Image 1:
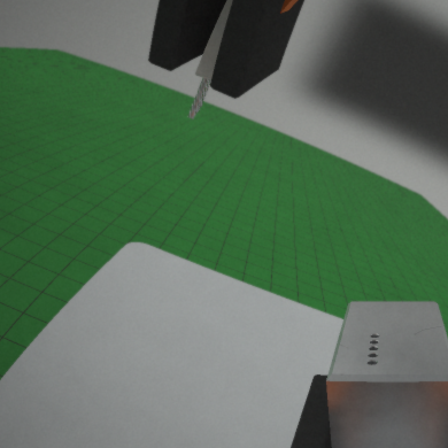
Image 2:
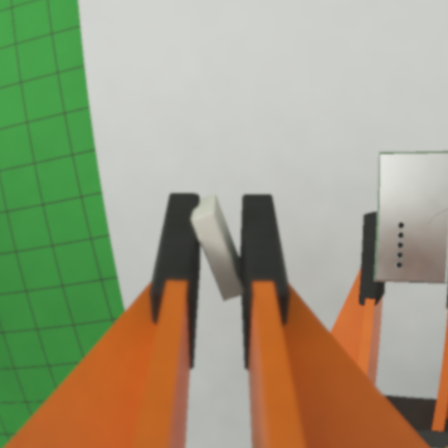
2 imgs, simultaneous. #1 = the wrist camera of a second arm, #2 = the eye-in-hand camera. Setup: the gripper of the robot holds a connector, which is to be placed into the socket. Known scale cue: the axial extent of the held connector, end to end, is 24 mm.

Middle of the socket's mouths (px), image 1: [373, 348]
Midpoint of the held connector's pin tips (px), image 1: [195, 111]
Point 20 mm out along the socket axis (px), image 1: [371, 225]
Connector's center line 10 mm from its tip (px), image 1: [216, 57]
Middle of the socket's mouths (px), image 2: [400, 245]
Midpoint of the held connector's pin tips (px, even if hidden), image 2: [219, 222]
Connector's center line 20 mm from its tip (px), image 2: [219, 250]
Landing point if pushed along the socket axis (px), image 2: [287, 216]
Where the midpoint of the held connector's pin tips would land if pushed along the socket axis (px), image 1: [212, 329]
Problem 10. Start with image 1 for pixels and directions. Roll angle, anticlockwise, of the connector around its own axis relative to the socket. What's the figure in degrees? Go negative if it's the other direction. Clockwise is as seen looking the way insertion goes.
21
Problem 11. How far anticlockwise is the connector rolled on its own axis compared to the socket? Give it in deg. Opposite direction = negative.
21
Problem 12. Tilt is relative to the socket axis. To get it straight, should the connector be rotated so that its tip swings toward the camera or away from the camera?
Toward the camera
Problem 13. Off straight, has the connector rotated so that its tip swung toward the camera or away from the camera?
Away from the camera
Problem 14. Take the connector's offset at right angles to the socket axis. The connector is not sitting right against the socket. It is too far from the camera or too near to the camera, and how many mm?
Too far from the camera, by 14.2 mm.
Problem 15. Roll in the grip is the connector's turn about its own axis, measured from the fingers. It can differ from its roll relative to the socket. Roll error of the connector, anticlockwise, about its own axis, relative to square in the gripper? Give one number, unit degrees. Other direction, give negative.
21
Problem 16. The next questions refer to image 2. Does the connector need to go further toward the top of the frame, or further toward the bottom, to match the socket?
Further toward the bottom
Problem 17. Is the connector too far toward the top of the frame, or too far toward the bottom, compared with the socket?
Too far toward the top
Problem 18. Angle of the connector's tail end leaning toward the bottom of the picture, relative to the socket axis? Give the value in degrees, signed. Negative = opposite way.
10
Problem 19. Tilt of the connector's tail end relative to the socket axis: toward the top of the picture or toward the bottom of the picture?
Down
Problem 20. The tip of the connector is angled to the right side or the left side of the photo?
It is angled to the left side.
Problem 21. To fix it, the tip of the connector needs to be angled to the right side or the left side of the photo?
It needs to be angled to the right side.
